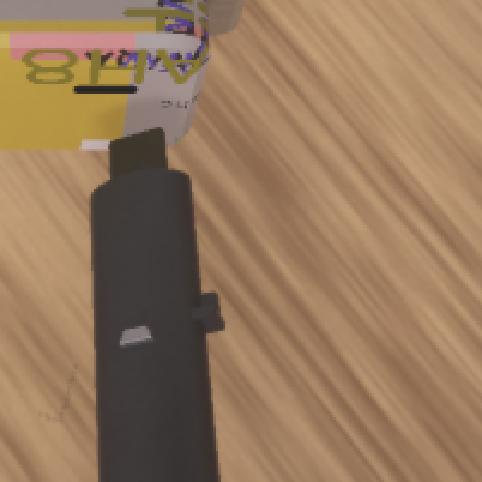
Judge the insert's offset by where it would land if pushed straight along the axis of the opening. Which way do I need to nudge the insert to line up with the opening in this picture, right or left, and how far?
Left, 2.4 mm

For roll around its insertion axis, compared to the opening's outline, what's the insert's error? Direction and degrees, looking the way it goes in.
Counterclockwise 24.8°

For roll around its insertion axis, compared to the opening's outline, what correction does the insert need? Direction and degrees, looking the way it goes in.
Clockwise 24.8°

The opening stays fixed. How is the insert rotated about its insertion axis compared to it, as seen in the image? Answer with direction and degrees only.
counterclockwise 24.8 degrees

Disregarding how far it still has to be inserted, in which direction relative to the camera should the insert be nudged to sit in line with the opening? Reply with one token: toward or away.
away

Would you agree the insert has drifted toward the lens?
Yes

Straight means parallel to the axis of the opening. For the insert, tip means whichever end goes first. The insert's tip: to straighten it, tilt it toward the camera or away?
Toward, by 14.8°.

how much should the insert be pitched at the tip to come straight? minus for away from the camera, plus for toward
+14.8°

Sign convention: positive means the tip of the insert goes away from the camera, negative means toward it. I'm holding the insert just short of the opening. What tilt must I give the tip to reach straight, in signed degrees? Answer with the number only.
-14.8
